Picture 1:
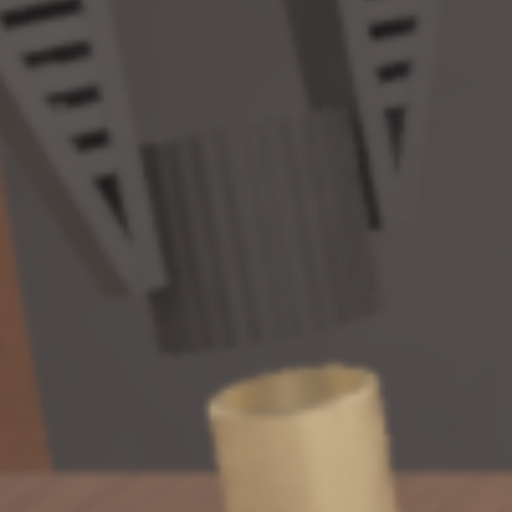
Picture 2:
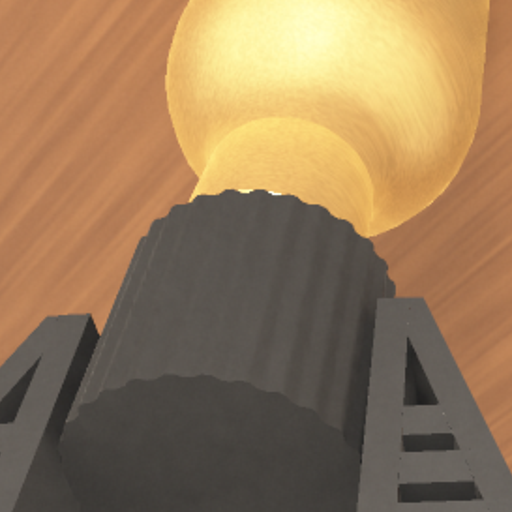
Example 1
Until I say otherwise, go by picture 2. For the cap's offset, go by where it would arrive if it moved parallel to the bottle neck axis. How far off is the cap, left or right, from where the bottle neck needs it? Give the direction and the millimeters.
1.1 mm right

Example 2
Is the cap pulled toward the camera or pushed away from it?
pulled

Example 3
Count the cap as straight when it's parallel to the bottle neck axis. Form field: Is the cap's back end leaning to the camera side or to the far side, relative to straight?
The back end leans 6° to the far side.

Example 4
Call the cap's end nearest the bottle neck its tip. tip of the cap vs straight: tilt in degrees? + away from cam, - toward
-6°

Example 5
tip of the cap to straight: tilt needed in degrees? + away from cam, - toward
+6°

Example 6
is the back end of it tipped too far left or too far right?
right

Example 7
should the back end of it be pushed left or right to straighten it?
left
